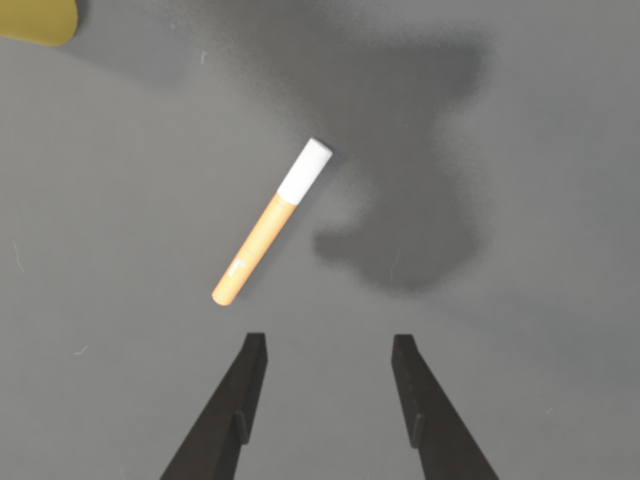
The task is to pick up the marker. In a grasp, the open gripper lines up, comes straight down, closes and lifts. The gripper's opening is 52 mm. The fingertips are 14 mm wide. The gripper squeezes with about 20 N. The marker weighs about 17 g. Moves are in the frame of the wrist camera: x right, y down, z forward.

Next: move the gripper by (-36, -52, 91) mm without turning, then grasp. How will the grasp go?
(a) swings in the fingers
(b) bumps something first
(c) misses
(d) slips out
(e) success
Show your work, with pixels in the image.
Open fingertips: (239, 229) and (310, 229)
Their height above the table: 3 mm
Way in: clear.
The fingers overlap it by 13 mm from their tips.
Width at the pads: 28 mm
Once gripped, the pads press on it head-on.
Weight: about 17 g
Center of mass: (266, 230), 2 mm horizontally from the middle of where it's gripped
The pads can hold that.
Answer: e

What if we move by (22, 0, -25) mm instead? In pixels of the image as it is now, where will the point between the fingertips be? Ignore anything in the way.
(396, 375)

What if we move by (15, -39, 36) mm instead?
(353, 251)

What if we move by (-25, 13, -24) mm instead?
(256, 411)
